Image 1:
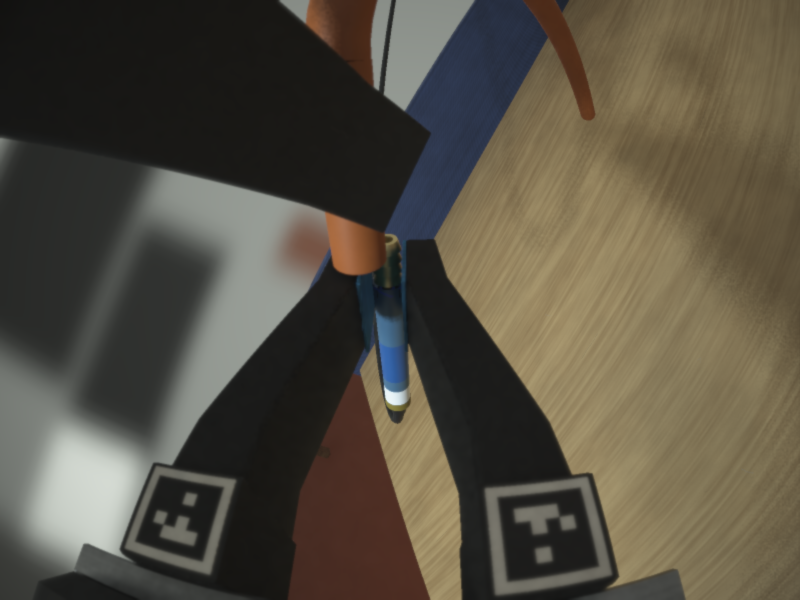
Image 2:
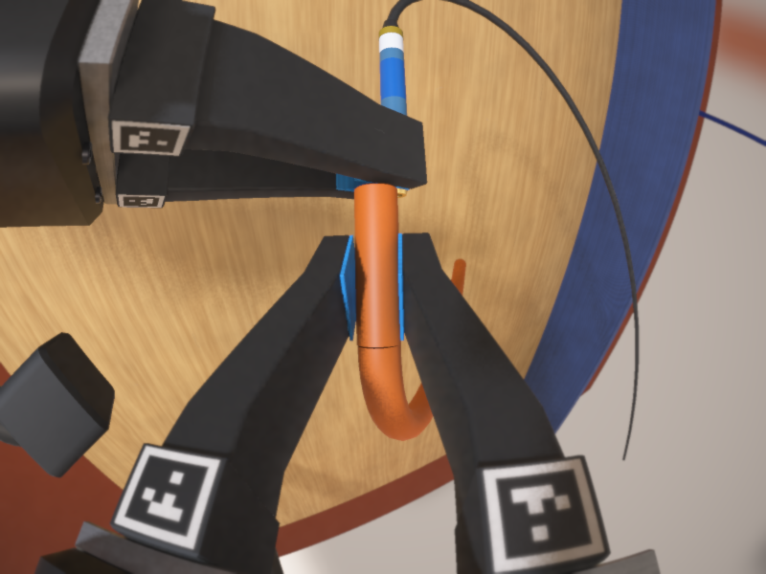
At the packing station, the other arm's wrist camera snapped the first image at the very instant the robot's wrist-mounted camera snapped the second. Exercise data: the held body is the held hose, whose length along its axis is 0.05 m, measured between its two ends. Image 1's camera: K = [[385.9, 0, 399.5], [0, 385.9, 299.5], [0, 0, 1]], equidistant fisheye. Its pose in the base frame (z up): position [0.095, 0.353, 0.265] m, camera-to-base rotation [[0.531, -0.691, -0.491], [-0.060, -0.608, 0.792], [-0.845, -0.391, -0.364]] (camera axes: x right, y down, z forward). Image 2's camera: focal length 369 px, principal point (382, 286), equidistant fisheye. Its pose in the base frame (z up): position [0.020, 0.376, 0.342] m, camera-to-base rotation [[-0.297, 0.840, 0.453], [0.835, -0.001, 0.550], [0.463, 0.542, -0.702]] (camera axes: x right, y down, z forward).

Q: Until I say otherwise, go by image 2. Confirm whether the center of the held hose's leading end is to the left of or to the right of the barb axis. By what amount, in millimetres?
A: 7.0 mm left
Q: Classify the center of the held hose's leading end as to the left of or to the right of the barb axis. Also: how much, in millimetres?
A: 7.0 mm left
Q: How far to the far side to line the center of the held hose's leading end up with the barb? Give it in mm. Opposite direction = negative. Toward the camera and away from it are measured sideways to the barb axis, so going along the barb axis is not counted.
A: 13.1
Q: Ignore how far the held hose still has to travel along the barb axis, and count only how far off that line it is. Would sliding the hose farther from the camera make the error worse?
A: No
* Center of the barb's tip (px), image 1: (385, 239)
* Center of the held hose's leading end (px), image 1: (359, 260)
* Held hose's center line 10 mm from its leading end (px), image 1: (355, 226)
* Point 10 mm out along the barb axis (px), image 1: (382, 208)
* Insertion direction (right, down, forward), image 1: [0.05, 0.79, 0.61]
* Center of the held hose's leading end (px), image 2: (375, 189)
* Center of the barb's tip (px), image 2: (396, 195)
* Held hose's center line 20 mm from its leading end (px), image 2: (377, 250)
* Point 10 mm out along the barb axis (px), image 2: (397, 222)
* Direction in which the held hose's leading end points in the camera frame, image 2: [-0.02, -1.00, 0.03]
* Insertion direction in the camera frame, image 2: [-0.02, -1.00, 0.03]
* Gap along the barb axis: 1.5 mm
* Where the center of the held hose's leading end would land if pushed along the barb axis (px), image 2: (375, 185)
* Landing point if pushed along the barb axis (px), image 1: (360, 265)
